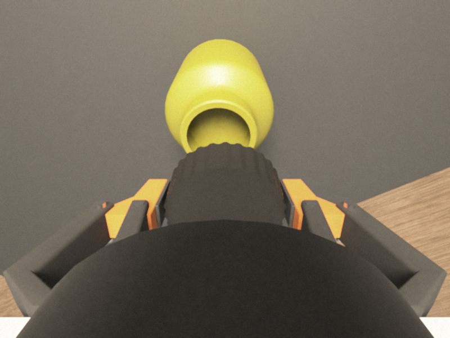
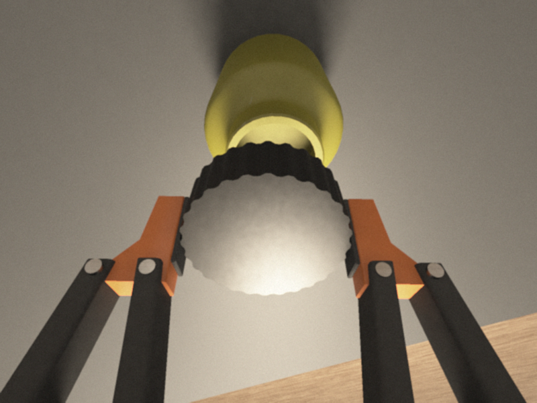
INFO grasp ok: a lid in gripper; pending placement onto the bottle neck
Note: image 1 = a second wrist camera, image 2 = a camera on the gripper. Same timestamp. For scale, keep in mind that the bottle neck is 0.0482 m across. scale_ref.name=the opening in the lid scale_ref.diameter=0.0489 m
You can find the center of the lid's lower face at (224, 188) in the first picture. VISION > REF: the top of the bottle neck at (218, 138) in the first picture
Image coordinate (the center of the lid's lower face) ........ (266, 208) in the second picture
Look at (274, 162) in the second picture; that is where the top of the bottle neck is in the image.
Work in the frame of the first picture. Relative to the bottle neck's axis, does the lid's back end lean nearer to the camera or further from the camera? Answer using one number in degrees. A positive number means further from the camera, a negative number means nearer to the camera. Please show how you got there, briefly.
Leading end at (224, 188)
10 mm back along its center line: (224, 202)
If it were straight, that would be at (224, 202)
The difference has a component of 0.0 px nearer to the camera
At about 1.54 px/mm, that's 0.0 / 1.54 = 0.0 mm
Its back end leans asin(0.0 / 10) = 0° that way
So: 0
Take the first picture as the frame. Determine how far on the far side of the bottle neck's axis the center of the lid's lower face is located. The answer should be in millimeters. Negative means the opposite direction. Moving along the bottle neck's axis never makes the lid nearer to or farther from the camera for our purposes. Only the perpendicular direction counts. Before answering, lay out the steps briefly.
The first picture: leading end at (224, 188), bottle neck at (218, 138)
The second picture: leading end at (266, 208), bottle neck at (274, 162)
Let g be the gap along the axis, d the offset away from the first picture's camera, and s the offset to the right in the first picture
s ≈ 4.1 mm
In the first picture it looks 25.0 mm out along the axis: 0.5 g + 0.87 d - 0.02 s = 25.0
In the second picture it looks 16.4 mm out along the axis: 0.52 g - 0.85 d - 0.07 s = 16.4
Solving: g = 40.8 mm, d = 5.4 mm
So: 5.4
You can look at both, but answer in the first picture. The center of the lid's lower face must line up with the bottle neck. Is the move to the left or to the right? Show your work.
Leading end at (224, 188), bottle neck at (218, 138)
Gap along the axis ≈ 41.1 mm
Pushed straight on, it lands at (224, 145)
Its miss has a component of 6.5 px to the right
Scale that way ≈ 1.6 px/mm
Offset = 6.5 / 1.6 = 4.1 mm
So: left
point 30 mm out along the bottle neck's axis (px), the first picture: (217, 166)
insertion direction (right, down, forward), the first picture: [0.00, -0.60, 0.80]
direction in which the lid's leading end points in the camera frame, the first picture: [0.00, -0.60, 0.80]
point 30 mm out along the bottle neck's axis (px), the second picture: (275, 200)
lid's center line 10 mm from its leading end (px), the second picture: (266, 226)
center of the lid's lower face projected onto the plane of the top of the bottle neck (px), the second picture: (266, 152)
